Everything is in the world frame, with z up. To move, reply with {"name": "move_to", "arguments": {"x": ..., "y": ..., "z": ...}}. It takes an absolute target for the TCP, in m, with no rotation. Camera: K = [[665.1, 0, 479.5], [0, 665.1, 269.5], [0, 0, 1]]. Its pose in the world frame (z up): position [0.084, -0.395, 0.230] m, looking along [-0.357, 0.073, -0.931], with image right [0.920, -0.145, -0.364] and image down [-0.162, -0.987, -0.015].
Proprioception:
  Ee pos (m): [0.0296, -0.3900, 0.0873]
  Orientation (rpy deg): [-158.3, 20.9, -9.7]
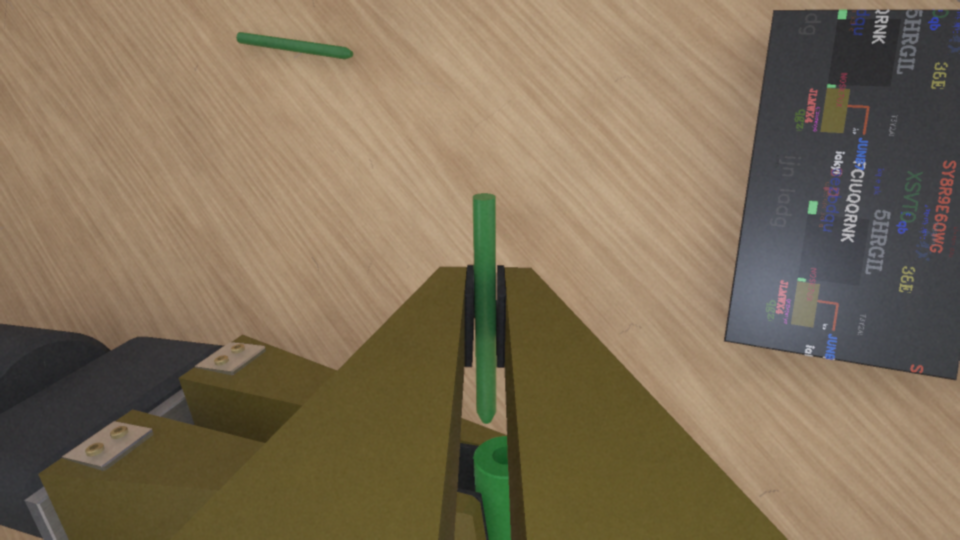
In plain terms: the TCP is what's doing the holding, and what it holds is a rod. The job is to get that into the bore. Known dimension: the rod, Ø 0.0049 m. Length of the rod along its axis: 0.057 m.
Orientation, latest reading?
[-158.3, 20.9, -9.7]
